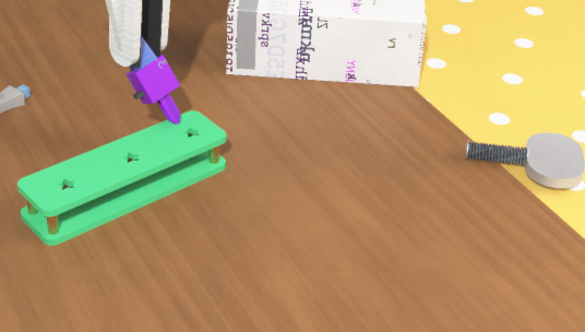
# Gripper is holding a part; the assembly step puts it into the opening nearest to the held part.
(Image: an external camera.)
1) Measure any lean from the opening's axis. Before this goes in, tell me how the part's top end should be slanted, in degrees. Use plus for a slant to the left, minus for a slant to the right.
-29°

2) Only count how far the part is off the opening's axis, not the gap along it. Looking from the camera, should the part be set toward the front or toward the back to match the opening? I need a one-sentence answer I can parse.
It should be set toward the front.

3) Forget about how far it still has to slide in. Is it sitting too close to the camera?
No

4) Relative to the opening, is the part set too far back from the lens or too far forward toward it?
Too far back from the lens, 7 mm.

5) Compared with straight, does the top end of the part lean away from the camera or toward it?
away

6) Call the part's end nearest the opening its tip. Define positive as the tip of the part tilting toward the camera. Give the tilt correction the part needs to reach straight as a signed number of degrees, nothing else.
-19

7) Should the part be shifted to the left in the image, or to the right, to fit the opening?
It should be shifted to the right.

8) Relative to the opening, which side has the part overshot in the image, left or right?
Left

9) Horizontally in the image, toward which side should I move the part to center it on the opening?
The right.
